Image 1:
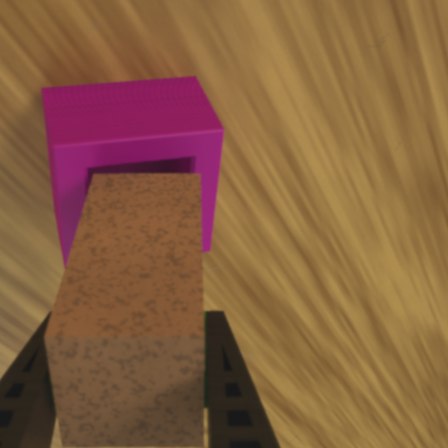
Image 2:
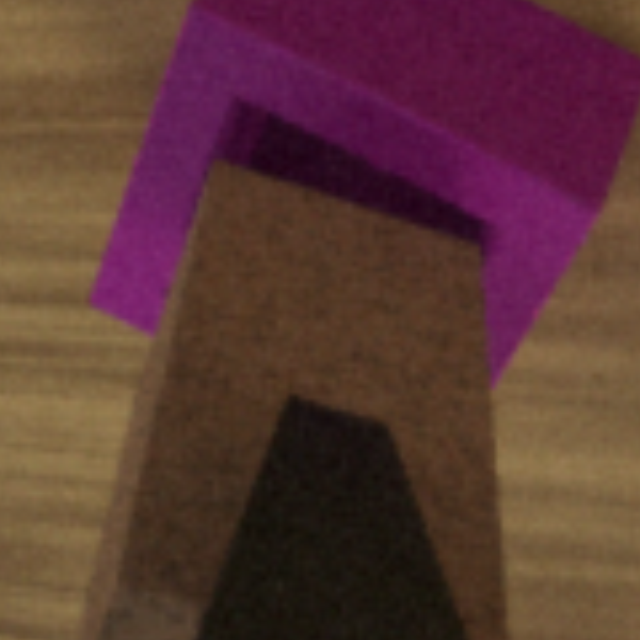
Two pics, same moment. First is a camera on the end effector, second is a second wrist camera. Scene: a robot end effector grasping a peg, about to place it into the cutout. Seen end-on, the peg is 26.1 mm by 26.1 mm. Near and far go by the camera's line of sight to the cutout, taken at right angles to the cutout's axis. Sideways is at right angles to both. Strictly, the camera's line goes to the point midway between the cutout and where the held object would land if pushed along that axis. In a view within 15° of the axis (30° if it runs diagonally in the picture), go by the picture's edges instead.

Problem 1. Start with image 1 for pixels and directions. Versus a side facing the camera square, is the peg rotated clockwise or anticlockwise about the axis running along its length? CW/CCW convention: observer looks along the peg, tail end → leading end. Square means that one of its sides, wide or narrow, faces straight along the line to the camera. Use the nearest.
anticlockwise
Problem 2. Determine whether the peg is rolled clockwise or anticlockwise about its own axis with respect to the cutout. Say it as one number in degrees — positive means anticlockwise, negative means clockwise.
3
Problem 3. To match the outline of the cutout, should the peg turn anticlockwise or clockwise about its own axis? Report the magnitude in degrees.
3° clockwise
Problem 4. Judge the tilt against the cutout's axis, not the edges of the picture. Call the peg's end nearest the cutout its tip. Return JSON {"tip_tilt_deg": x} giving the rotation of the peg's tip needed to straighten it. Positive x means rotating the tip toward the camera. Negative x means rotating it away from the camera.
{"tip_tilt_deg": 16}
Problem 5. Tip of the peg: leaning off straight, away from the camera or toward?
Away
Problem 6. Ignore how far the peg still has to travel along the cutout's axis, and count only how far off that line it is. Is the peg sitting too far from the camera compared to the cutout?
No
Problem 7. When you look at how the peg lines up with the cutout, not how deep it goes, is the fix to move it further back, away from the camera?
Yes
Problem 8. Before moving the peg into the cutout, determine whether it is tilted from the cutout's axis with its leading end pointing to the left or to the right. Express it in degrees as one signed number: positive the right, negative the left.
12
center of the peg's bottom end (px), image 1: (149, 220)
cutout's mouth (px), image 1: (140, 205)
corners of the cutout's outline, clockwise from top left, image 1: (87, 170), (192, 159), (186, 236), (92, 248)
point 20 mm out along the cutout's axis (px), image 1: (157, 257)
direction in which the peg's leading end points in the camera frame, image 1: [0.00, -0.53, 0.85]
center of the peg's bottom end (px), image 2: (304, 318)
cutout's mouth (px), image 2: (321, 262)
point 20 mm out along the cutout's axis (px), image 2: (249, 393)
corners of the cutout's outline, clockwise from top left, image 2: (239, 104), (491, 231), (395, 405), (168, 290)
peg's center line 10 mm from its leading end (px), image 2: (298, 372)
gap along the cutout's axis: 7.4 mm
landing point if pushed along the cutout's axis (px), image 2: (329, 272)
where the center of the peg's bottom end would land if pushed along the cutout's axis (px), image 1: (143, 201)
